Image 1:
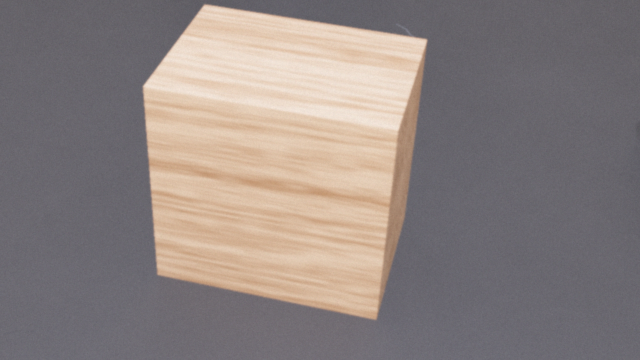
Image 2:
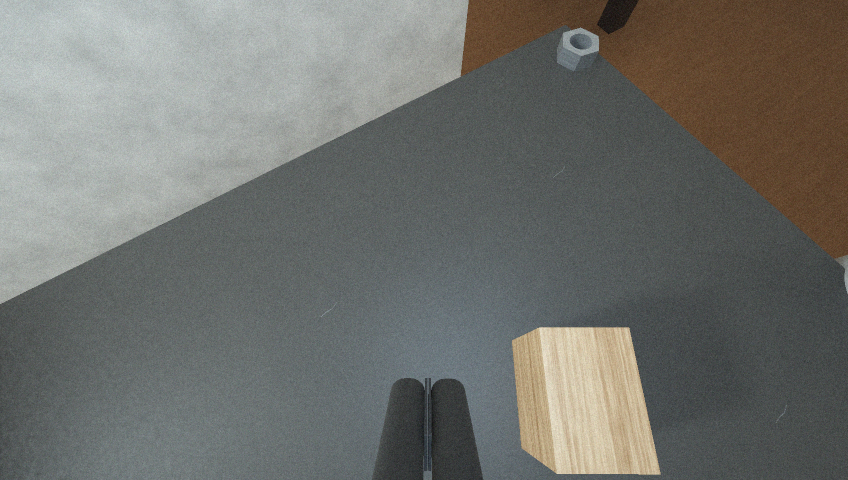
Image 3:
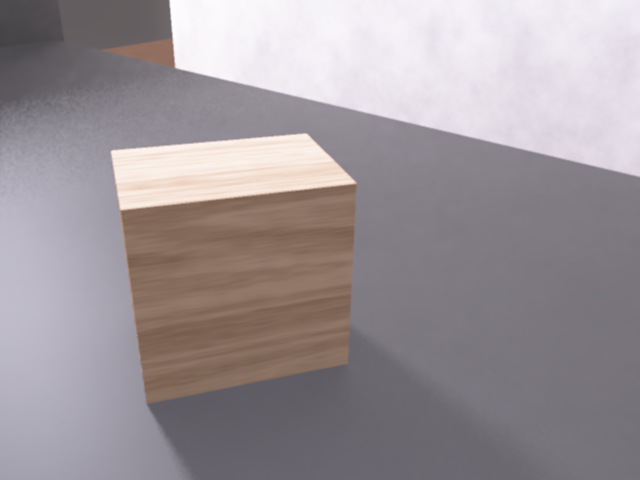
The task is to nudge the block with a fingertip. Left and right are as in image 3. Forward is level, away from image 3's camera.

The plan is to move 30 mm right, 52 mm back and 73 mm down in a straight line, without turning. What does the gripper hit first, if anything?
Nothing
